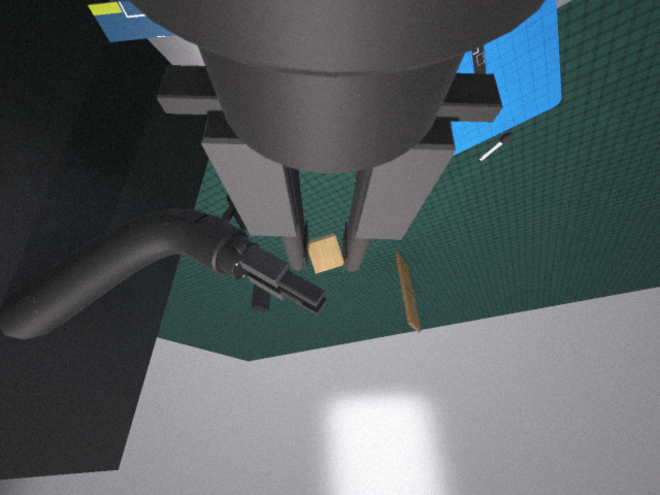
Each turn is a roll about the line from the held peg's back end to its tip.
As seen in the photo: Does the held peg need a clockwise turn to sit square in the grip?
Yes

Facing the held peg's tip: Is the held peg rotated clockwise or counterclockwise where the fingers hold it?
Clockwise

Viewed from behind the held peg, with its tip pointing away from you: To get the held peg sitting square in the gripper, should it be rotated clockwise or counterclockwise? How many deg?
Clockwise, 19 degrees

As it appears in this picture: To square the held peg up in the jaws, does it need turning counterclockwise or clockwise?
Clockwise
